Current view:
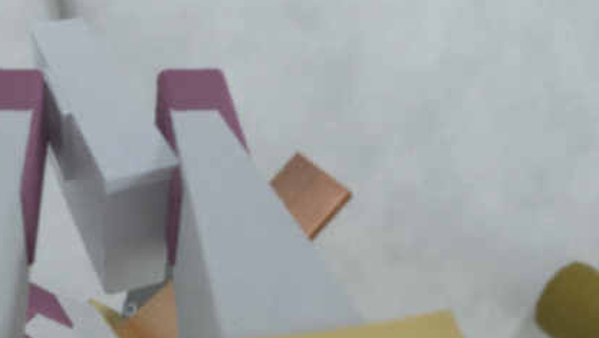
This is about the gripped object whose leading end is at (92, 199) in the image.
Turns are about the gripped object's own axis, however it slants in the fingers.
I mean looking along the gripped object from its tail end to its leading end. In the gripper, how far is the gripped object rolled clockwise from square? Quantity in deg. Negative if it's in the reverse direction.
-18

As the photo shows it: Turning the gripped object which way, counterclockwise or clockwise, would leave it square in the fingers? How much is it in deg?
clockwise, 18 degrees

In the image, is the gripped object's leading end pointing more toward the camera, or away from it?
away
